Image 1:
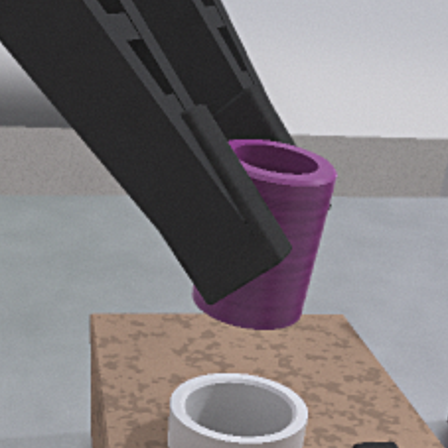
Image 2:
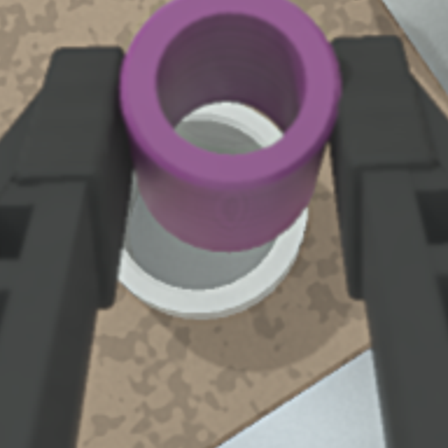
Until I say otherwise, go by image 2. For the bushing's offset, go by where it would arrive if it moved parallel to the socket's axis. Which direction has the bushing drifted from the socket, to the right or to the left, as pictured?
It has drifted to the right.
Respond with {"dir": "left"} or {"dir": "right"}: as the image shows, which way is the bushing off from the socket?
{"dir": "right"}
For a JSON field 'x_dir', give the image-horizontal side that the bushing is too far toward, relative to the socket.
right
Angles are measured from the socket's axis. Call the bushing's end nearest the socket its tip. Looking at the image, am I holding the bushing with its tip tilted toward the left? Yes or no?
Yes
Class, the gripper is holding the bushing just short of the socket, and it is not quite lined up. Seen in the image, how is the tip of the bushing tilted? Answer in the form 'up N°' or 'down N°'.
down 5°
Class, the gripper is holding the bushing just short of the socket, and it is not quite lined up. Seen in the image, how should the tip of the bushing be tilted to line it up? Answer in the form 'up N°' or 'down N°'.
up 5°
